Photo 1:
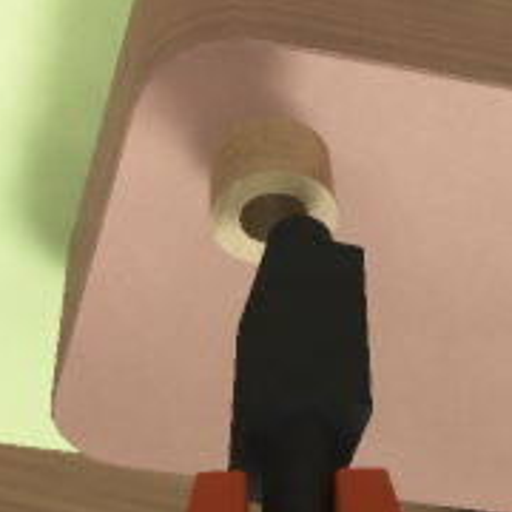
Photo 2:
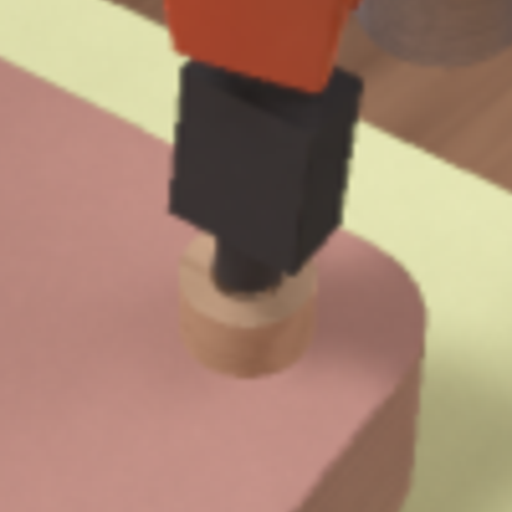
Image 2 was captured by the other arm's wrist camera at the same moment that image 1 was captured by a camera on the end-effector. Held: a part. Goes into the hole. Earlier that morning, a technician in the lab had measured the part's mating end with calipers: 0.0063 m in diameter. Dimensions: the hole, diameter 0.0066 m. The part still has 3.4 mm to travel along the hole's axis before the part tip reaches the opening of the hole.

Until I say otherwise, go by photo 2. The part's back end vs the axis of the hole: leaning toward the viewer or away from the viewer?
Away
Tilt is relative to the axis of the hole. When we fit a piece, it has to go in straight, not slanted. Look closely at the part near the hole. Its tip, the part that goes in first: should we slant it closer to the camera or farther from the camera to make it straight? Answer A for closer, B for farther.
B
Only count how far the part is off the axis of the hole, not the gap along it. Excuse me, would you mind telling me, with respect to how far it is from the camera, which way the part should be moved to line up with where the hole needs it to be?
Farther from the camera
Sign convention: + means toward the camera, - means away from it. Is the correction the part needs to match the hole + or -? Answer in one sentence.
The correction is -.
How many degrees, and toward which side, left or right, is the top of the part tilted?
5 degrees, right
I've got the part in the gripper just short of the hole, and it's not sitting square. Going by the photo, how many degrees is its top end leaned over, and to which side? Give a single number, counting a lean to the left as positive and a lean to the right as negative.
-5°
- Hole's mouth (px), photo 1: [273, 219]
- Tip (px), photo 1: [299, 239]
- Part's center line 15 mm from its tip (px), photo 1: [298, 368]
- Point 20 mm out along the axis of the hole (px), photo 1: [286, 399]
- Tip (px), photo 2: [248, 268]
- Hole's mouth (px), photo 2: [247, 272]
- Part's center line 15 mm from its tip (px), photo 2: [263, 145]
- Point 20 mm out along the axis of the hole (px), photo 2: [248, 118]
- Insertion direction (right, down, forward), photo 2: [-0.01, 0.73, 0.68]
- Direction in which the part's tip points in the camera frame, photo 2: [-0.09, 0.77, 0.63]
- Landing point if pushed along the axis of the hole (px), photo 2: [248, 293]
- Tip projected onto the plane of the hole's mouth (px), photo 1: [297, 212]
